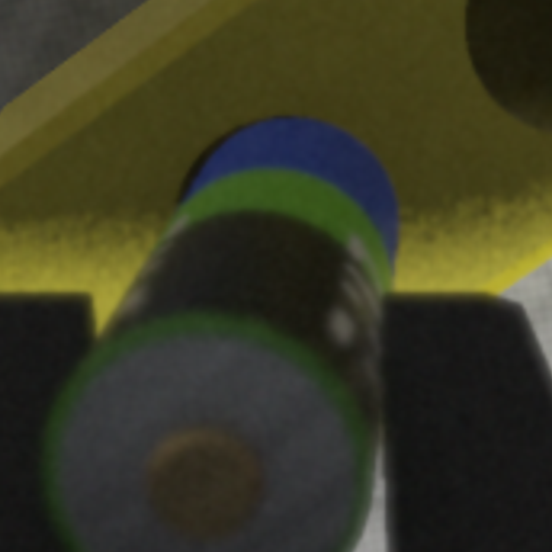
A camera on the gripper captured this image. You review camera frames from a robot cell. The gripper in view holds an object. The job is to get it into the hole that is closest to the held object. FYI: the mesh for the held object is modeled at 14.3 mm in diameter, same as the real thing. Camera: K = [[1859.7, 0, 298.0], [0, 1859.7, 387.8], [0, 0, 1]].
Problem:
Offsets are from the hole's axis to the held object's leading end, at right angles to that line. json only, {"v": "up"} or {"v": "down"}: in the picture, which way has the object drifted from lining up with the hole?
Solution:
{"v": "up"}
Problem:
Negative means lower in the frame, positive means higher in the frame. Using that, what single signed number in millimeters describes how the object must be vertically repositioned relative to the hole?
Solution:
-1.2 mm
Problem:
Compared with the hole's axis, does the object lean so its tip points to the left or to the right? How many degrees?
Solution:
Right, 5°
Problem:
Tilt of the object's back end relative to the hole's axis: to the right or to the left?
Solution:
Left
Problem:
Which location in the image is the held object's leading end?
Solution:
[294, 220]
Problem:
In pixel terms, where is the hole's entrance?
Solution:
[286, 229]
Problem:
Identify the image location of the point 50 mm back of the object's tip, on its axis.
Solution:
[206, 478]
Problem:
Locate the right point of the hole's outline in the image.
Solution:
[399, 228]
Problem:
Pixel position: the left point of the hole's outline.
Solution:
[172, 229]
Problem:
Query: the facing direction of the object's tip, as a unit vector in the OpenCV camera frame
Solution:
[0.07, -0.31, 0.95]
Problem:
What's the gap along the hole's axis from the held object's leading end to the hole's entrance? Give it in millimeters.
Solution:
Unclear when looking along the axis: probably 0 to 12 mm. A side view would settle it.
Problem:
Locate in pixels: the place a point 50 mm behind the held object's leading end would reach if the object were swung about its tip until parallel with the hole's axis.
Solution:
[310, 467]
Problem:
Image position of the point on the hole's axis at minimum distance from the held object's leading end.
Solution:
[286, 237]
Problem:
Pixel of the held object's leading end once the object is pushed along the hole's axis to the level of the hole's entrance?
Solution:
[293, 212]
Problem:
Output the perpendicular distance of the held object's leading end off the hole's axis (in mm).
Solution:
1.3 mm
